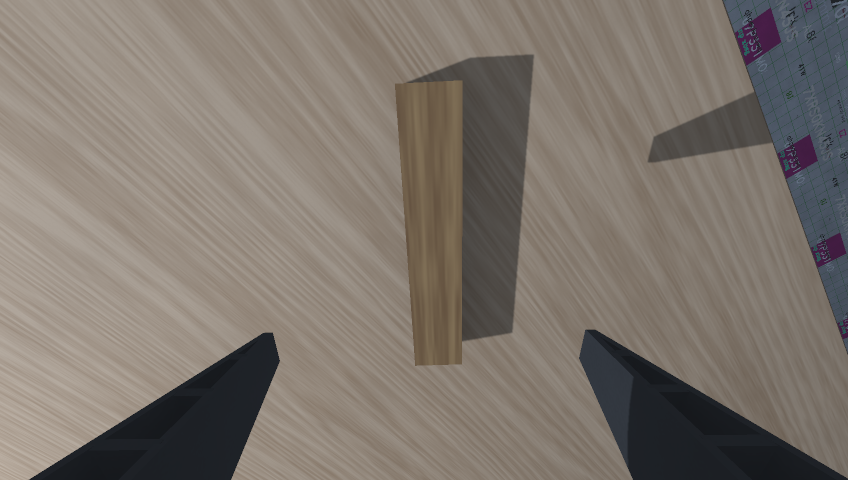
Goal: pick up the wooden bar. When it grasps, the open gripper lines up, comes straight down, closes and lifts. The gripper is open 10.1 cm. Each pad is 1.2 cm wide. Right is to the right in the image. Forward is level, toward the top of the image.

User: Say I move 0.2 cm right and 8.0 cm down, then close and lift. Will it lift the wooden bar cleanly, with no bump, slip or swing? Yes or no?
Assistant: Yes

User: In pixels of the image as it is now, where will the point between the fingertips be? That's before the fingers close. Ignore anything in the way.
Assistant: (431, 245)

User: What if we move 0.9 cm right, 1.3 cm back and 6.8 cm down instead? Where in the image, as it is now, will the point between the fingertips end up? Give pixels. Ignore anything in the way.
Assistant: (444, 277)

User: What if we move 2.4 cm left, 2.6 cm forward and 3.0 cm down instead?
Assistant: (366, 237)
